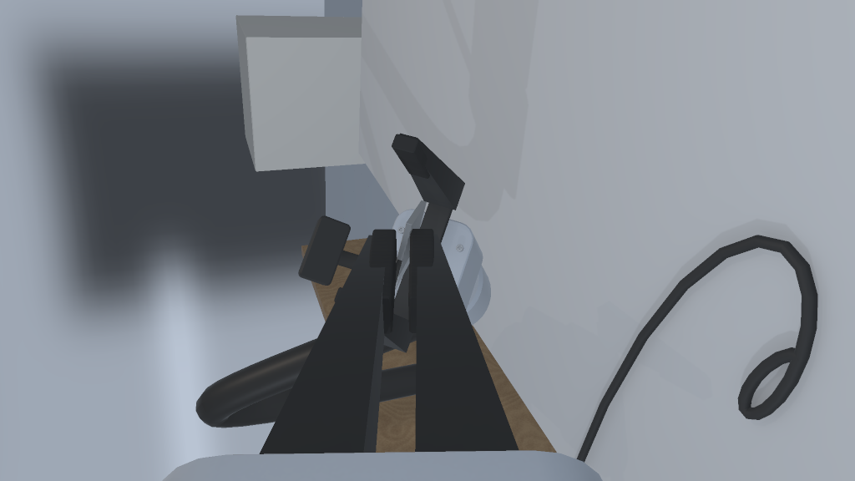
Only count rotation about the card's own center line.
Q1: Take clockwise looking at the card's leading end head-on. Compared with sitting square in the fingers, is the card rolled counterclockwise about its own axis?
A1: yes
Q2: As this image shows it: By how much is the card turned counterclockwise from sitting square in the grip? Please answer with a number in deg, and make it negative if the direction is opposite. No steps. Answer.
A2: -15
